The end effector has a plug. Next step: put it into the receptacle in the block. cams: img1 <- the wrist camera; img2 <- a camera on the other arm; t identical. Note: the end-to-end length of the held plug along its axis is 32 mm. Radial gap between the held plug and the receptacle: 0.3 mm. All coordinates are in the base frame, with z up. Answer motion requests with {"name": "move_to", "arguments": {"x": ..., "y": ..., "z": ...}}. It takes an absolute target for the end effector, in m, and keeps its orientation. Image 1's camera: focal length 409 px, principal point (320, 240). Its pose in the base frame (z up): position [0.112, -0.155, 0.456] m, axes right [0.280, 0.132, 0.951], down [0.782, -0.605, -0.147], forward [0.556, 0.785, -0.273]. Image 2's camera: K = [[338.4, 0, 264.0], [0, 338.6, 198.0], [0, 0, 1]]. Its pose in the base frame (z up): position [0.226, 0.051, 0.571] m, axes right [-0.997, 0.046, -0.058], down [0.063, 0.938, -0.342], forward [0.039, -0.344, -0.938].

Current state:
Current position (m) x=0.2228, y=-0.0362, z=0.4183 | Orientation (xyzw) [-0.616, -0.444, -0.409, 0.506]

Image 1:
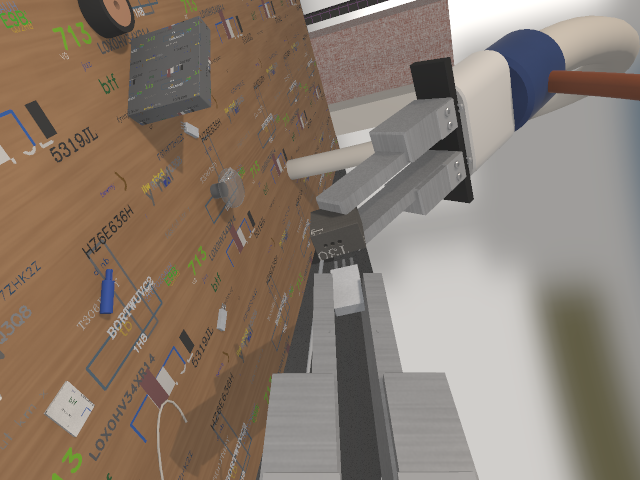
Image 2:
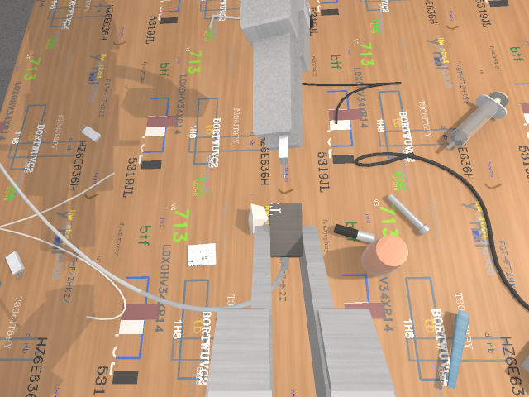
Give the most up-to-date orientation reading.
[-0.616, -0.444, -0.409, 0.506]
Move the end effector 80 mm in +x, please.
{"name": "move_to", "arguments": {"x": 0.3028, "y": -0.0362, "z": 0.4183}}
